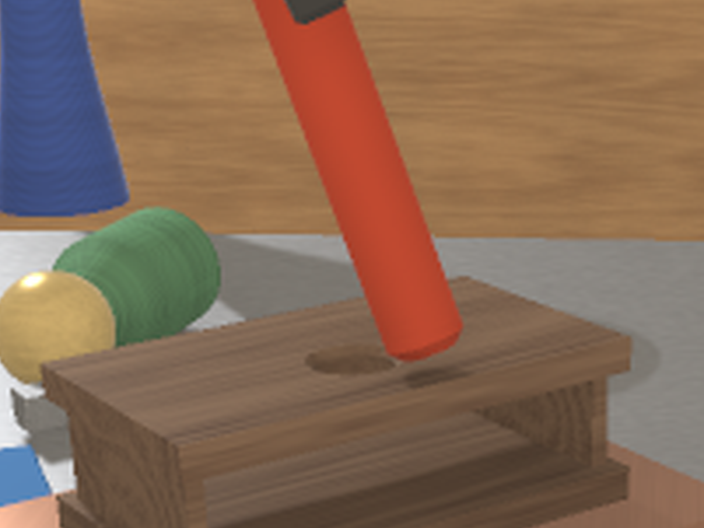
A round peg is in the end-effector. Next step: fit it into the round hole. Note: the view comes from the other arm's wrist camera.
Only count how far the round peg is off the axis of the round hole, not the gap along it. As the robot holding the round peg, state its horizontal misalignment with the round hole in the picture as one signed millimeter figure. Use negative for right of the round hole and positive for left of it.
-11.6 mm

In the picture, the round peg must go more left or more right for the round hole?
More left

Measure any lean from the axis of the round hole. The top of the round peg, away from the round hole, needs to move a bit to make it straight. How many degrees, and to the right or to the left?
18° to the right

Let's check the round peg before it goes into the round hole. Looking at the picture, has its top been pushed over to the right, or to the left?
Left

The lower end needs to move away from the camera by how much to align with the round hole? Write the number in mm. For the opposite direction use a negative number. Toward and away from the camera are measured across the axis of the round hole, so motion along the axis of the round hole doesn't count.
6.5

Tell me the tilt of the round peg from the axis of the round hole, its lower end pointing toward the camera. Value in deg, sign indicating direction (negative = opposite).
9

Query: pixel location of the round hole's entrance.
(354, 359)

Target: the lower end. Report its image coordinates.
(429, 351)

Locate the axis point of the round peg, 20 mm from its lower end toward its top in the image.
(382, 225)

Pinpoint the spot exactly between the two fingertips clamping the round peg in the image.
(313, 3)

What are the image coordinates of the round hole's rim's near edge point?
(353, 372)

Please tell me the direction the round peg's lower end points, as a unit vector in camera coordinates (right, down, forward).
[0.34, 0.90, 0.28]

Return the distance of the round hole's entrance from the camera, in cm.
29.5 cm

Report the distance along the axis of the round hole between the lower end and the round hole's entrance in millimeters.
2.9 mm

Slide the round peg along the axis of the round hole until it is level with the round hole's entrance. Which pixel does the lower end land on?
(430, 370)
